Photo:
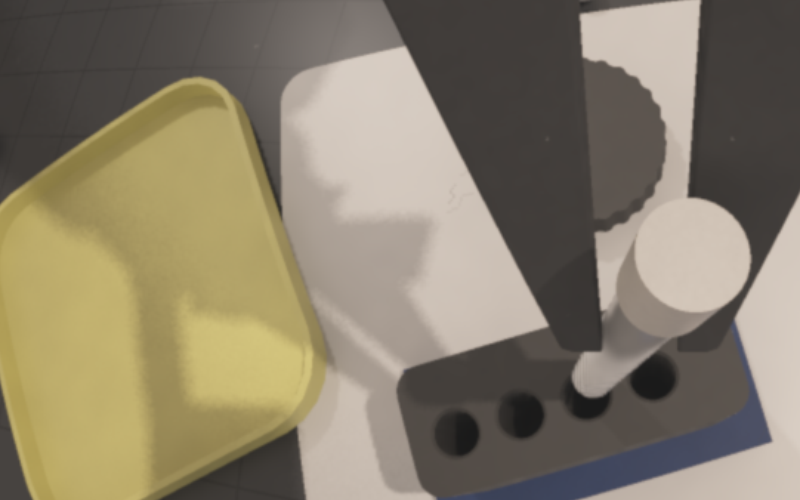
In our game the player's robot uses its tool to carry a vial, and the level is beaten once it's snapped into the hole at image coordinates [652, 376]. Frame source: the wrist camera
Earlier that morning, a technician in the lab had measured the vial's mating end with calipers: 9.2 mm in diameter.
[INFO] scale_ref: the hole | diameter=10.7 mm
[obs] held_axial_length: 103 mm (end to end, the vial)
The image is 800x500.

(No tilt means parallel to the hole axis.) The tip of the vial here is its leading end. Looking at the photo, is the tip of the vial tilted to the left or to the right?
To the left.
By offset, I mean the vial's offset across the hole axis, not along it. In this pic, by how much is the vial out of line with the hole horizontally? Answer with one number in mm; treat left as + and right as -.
+13 mm
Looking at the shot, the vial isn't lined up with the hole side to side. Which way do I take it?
Right
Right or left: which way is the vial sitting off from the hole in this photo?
left
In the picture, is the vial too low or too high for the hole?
It's too low in the picture.
